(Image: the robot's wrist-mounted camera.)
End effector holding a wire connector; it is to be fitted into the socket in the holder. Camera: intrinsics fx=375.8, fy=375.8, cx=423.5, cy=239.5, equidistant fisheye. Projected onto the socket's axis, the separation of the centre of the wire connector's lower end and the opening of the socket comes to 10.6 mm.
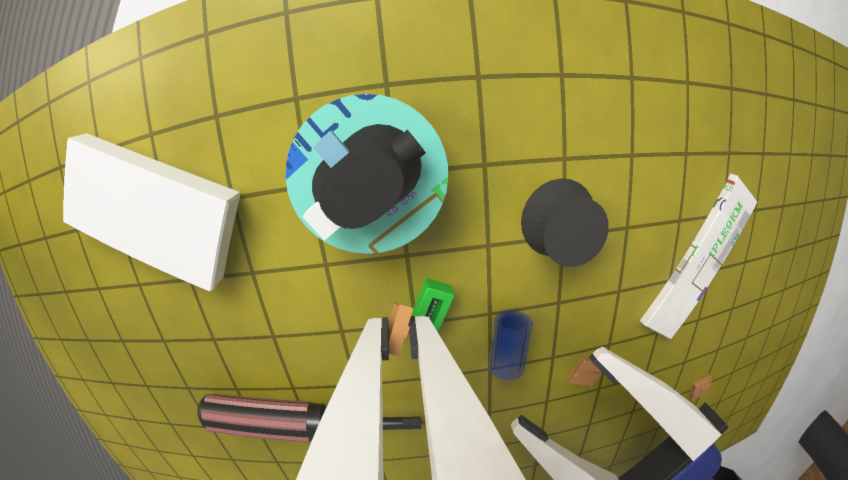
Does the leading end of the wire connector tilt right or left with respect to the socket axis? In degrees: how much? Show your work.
Leading end at (393, 323)
10 mm back along its center line: (396, 327)
If it were straight, that would be at (393, 338)
The difference has a component of 4.6 px right
At about 2.64 px/mm, that's 4.6 / 2.64 = 1.7 mm
Its tail end leans asin(1.7 / 10) = 10° that way, so its leading end points left
Answer: Left, 10°

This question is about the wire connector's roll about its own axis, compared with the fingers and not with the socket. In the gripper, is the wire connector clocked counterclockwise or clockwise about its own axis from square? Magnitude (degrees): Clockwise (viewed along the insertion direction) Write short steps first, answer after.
Across its leading end, its midline runs from (387, 343) to (399, 303)
Square in the fingers, that would run from (394, 344) to (392, 303)
So it's rolled about 19° clockwise
Answer: Clockwise, 19°

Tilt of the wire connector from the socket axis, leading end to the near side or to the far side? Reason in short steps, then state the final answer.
Leading end at (393, 323)
10 mm back along its center line: (396, 327)
If it were straight, that would be at (393, 338)
The difference has a component of 8.9 px to the near side
At about 2.13 px/mm, that's 8.9 / 2.13 = 4.2 mm
Its tail end leans asin(4.2 / 10) = 25° that way, so its leading end points to the far side
Answer: Far side

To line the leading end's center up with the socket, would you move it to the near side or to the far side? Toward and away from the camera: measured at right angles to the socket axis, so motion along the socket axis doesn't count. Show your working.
Leading end at (393, 323), socket at (431, 315)
Gap along the axis ≈ 10.6 mm
Pushed straight in, it lands at (393, 309)
Its miss has a component of 8.8 px to the near side
Scale that way ≈ 1.95 px/mm
Offset = 8.8 / 1.95 = 4.5 mm
Answer: Far side

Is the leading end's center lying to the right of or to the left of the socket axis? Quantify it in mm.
Left, 16.1 mm

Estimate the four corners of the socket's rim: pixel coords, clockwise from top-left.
(432, 297), (444, 300), (429, 332), (418, 330)

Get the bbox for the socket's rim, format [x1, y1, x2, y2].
[418, 297, 444, 332]

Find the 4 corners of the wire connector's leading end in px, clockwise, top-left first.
(393, 302), (404, 305), (392, 345), (381, 342)

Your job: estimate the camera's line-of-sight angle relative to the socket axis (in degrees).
33°

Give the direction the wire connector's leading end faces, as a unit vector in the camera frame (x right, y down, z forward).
[-0.21, 0.07, 0.97]

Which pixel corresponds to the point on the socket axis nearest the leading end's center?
(433, 329)
